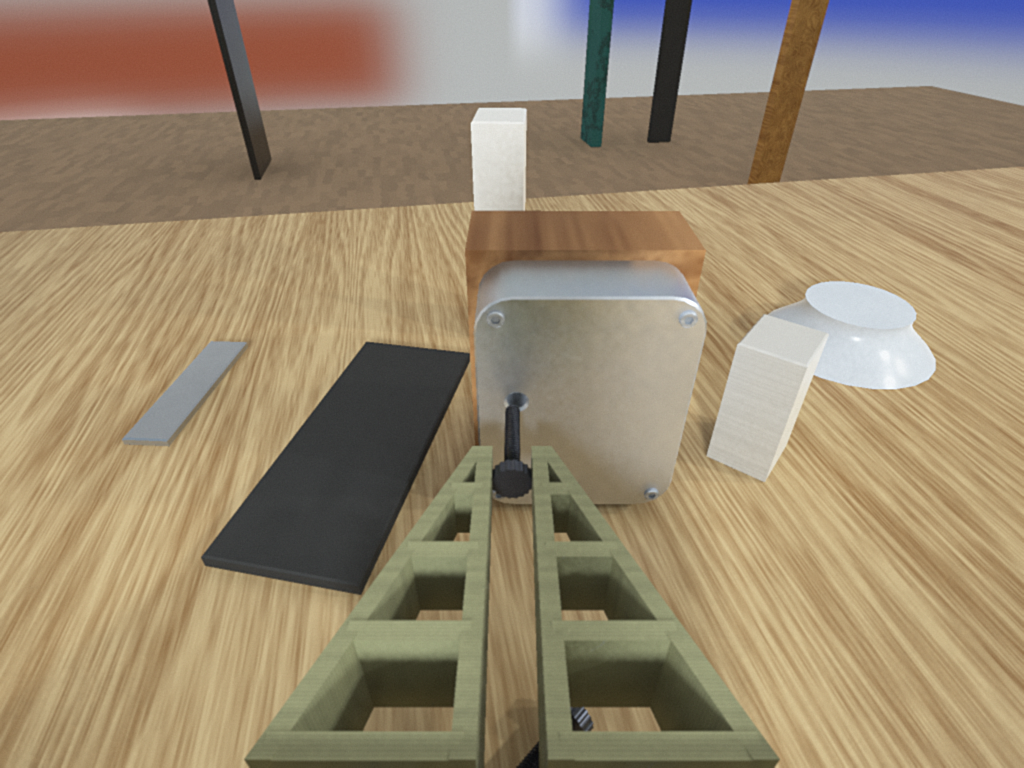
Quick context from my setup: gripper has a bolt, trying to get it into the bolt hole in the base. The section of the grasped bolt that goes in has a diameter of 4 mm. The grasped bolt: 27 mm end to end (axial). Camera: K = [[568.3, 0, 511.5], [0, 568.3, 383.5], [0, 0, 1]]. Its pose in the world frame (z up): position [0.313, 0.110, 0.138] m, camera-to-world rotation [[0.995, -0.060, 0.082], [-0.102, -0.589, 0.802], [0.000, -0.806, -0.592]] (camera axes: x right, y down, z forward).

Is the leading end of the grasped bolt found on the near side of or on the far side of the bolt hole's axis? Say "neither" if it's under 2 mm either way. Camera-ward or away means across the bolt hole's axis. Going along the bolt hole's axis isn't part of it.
neither
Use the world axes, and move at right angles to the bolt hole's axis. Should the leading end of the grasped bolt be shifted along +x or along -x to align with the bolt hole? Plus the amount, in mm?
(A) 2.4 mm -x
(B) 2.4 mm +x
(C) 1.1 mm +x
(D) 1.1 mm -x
C
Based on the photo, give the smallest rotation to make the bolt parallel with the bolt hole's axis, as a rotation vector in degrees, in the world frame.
[0, 0, 0]
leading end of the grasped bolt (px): (512, 410)
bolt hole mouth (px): (516, 401)
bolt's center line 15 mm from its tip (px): (512, 448)
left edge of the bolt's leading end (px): (505, 410)
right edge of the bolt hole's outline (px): (526, 401)
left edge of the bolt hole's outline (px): (506, 402)
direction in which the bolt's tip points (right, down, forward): [0.01, -0.59, 0.80]
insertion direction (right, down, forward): [0.00, -0.59, 0.81]
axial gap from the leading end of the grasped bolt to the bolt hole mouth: 2.9 mm
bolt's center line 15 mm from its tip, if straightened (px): (512, 448)
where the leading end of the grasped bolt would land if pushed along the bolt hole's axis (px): (512, 403)
